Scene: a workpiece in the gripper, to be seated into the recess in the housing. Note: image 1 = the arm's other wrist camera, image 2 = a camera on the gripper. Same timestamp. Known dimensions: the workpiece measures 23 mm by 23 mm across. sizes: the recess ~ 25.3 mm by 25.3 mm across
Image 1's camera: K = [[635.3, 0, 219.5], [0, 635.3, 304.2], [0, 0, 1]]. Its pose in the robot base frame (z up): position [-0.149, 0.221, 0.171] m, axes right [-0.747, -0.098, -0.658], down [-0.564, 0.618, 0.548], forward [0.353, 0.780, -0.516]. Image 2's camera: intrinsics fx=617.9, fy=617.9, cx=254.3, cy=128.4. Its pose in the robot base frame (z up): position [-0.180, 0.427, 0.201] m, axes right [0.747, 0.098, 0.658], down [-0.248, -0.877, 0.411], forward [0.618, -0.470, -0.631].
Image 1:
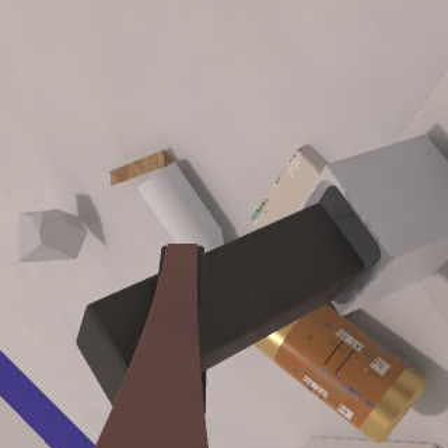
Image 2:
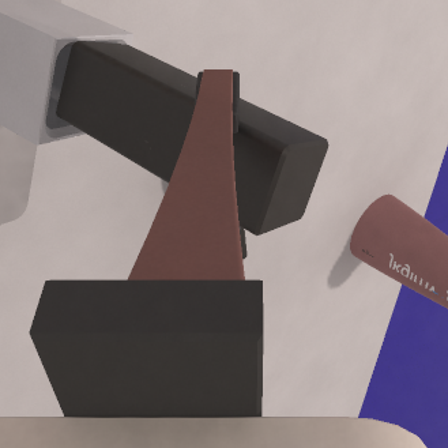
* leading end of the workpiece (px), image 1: (325, 252)
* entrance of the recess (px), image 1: (333, 244)
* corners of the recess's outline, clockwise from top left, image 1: (326, 181), (379, 255), (338, 302), (293, 234)
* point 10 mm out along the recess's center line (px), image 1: (305, 254)
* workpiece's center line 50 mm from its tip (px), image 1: (182, 324)
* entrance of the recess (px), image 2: (88, 87)
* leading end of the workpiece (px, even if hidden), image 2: (92, 79)
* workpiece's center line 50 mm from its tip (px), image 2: (223, 148)
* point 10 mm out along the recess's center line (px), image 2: (113, 99)
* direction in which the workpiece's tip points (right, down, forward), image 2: [-0.79, -0.39, 0.47]
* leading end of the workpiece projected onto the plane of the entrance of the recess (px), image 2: (89, 77)
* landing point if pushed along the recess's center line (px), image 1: (329, 251)
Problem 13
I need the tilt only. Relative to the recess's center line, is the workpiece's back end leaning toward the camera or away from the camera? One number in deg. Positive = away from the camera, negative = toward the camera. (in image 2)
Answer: -4.2
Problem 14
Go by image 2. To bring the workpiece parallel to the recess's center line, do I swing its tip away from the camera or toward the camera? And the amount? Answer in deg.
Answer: toward, 4.2 degrees
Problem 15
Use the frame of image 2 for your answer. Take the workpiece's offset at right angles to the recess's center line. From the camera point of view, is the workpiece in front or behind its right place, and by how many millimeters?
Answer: In front, 1.6 mm
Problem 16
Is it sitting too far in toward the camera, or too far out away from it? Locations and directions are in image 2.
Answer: Too far in toward the camera
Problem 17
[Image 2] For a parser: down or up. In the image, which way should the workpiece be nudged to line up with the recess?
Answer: down
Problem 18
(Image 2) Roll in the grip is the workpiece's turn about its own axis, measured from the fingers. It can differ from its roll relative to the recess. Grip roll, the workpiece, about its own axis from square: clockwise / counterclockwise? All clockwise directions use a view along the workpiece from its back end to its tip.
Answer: clockwise
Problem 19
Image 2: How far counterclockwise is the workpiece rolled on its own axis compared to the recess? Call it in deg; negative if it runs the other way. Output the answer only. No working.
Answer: -4.3
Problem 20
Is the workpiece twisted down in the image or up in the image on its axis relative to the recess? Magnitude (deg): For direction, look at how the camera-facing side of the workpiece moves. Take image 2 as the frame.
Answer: up, 4.3 degrees
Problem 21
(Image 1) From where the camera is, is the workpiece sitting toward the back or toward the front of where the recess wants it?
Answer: back
